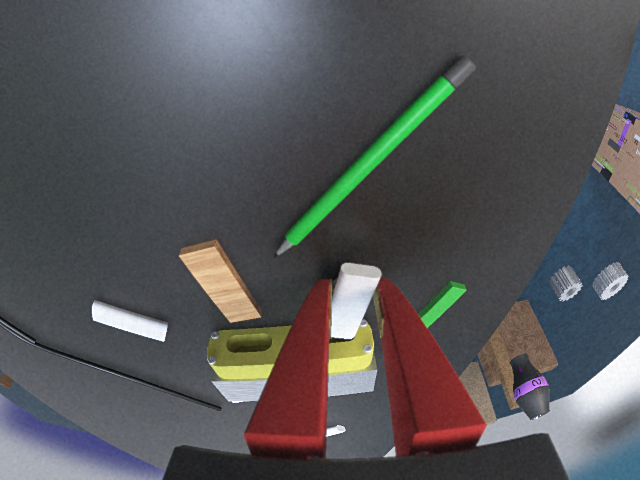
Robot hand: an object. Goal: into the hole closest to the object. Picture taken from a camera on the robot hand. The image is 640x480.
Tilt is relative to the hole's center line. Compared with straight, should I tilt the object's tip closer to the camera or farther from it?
Farther from the camera.

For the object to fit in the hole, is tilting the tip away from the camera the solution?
Yes

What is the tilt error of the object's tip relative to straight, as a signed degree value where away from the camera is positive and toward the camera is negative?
-3°

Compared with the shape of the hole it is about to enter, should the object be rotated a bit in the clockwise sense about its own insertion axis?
No

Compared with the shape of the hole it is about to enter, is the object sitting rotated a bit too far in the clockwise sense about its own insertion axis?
Yes

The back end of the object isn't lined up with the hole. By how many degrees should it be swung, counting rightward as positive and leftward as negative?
-13°

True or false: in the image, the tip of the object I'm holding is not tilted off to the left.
False

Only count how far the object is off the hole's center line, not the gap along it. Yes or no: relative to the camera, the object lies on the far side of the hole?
No

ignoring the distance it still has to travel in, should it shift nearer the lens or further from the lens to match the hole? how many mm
further from the lens, 3.7 mm
